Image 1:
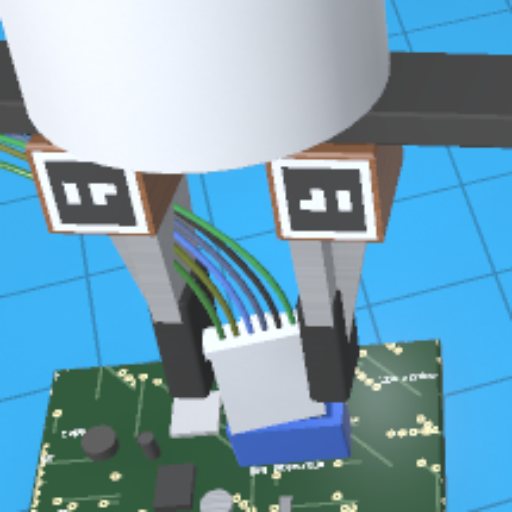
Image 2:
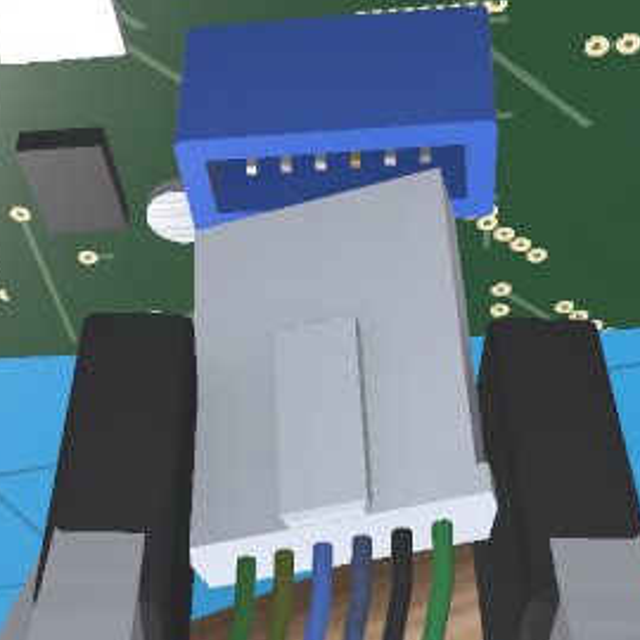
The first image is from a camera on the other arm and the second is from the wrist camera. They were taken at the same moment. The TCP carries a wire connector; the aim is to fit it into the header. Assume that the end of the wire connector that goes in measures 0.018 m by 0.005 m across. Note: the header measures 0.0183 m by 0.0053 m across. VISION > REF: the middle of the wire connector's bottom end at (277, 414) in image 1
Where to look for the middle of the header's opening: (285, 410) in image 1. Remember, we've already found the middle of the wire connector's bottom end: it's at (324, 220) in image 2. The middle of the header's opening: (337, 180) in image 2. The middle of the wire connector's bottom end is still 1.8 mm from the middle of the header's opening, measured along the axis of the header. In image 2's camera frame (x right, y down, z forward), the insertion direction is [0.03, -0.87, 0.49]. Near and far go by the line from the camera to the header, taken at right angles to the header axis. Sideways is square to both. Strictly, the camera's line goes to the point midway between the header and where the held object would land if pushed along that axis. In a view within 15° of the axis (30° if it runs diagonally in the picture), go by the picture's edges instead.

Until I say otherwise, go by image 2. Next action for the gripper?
Swing the wire connector's rear end 3.3° left, pivoting on its leading end. Twist it 11.9° clockwise, as seen from its rear end. Move the wire connector 0.9 mm right and 2.2 mm closer to the camera. Then slide it straight in.

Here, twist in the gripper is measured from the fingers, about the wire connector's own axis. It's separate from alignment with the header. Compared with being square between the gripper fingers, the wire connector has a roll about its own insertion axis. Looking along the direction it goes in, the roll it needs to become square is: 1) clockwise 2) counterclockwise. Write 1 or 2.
1

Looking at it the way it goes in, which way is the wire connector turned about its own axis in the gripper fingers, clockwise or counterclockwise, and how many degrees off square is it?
18.9° counterclockwise

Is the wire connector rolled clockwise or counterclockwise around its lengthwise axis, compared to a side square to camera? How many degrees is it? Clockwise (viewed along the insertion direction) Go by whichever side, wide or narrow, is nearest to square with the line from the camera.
Counterclockwise, 14.7°

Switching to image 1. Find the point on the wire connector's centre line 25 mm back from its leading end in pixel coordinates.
(259, 335)

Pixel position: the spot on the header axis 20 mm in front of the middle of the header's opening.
(265, 348)

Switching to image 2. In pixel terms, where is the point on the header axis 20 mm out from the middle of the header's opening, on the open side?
(334, 413)

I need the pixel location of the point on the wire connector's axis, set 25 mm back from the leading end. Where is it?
(341, 522)

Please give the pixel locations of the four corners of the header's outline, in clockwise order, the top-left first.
(204, 160), (467, 143), (467, 198), (217, 213)

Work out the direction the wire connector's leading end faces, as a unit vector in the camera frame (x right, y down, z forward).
[-0.03, -0.87, 0.50]

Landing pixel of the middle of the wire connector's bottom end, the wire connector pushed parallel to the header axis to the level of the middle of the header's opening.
(324, 202)

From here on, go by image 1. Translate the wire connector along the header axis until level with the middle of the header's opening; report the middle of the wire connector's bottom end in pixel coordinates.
(278, 419)
